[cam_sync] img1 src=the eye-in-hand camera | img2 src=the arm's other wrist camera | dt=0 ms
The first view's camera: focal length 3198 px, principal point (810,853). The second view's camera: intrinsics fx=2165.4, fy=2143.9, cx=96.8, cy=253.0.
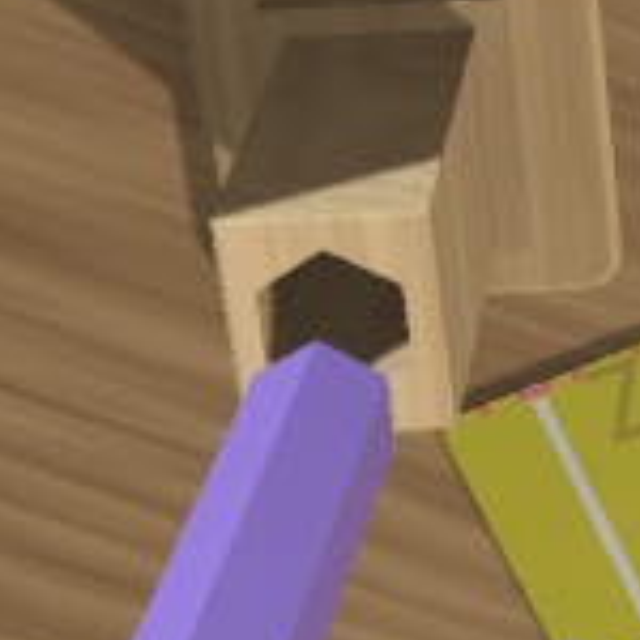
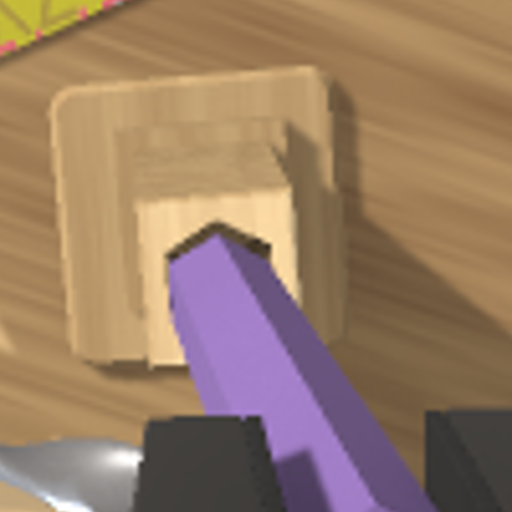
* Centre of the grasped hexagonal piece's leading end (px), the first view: (324,411)
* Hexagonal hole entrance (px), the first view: (334,329)
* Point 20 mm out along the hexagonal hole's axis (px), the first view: (291,470)
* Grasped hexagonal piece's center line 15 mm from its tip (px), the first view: (277,526)
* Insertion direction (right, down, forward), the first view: [0.00, -0.55, 0.84]
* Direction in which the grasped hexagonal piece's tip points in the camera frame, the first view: [0.05, -0.55, 0.83]
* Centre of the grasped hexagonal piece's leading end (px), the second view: (218,289)
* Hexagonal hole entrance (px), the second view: (220,278)
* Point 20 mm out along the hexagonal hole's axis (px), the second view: (231,326)
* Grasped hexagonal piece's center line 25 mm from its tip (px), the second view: (251,354)
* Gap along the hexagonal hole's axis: 10 mm
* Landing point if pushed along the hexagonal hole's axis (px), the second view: (213,267)
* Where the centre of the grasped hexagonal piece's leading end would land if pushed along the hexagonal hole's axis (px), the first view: (344,343)
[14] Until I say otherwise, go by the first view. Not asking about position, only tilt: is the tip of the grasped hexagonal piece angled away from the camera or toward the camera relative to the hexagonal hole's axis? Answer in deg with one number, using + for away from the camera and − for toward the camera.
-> -1
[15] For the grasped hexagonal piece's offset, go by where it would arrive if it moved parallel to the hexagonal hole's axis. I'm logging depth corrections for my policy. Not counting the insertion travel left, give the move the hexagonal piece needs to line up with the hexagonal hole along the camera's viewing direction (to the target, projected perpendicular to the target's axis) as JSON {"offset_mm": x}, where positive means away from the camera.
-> {"offset_mm": -1}
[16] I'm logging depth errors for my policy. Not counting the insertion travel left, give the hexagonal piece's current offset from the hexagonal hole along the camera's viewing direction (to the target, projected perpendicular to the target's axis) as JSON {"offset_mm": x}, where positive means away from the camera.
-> {"offset_mm": 1}
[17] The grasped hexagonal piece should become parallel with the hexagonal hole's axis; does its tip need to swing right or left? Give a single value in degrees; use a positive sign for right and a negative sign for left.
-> -3
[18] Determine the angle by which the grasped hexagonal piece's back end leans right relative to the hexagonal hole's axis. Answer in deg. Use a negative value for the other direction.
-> -3
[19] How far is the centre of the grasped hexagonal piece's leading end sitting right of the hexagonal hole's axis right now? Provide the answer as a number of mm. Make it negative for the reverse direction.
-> 1
